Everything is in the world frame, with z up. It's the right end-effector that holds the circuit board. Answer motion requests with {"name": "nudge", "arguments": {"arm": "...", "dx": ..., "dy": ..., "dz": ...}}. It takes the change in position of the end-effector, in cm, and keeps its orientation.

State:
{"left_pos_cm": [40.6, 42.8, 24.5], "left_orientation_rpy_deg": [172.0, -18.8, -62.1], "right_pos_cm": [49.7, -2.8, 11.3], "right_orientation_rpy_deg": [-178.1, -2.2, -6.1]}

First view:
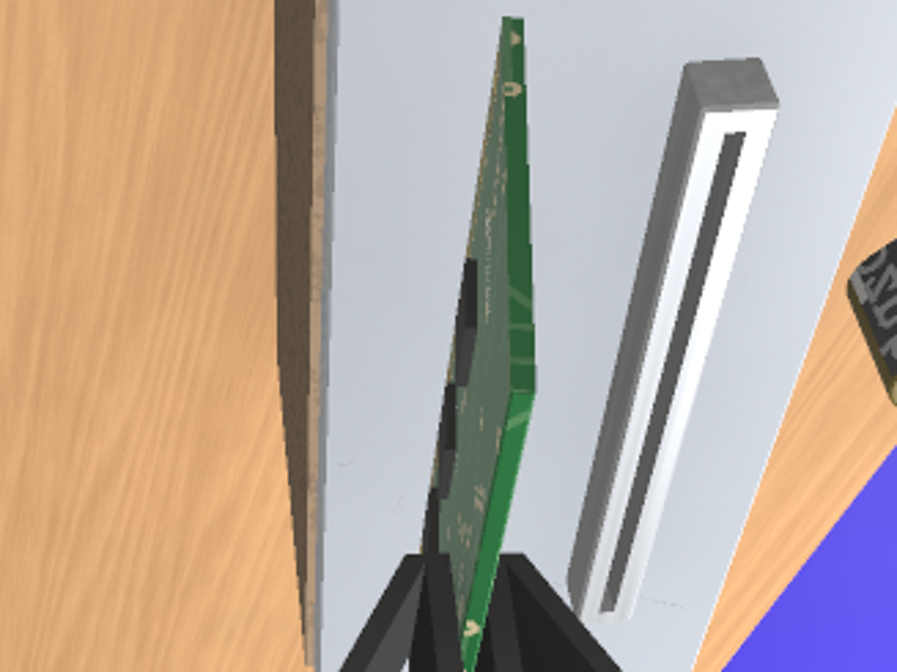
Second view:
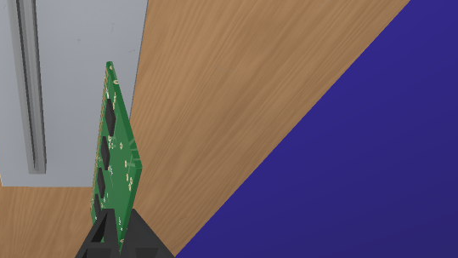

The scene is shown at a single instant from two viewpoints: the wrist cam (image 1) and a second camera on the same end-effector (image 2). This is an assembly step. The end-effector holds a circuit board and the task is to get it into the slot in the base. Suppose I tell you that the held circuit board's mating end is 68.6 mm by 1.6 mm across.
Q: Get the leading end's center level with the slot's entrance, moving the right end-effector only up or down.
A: {"name": "nudge", "arguments": {"arm": "right", "dx": 0.0, "dy": 0.0, "dz": -0.6}}
